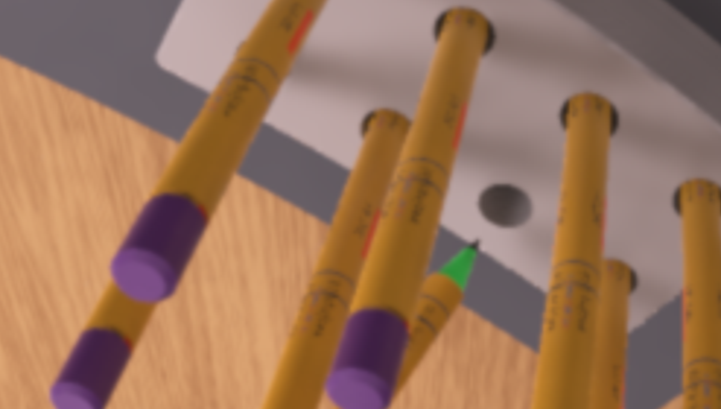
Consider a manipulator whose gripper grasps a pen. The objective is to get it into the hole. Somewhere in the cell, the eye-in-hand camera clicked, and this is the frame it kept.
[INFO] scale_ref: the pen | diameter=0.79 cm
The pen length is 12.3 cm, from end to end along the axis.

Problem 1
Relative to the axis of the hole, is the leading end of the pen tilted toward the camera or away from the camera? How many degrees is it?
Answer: toward, 11°
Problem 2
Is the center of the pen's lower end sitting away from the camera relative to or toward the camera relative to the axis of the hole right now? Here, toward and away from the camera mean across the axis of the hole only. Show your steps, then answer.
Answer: Leading end at (478, 240), hole at (505, 206)
Gap along the axis ≈ 10.8 mm
Pushed straight in, it lands at (485, 208)
Its miss has a component of 6.6 px away from the camera
Scale that way ≈ 3.91 px/mm
Offset = 6.6 / 3.91 = 1.7 mm
=> away
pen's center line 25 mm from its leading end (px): (418, 327)
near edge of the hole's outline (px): (509, 184)
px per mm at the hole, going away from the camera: 3.9
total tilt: 20°
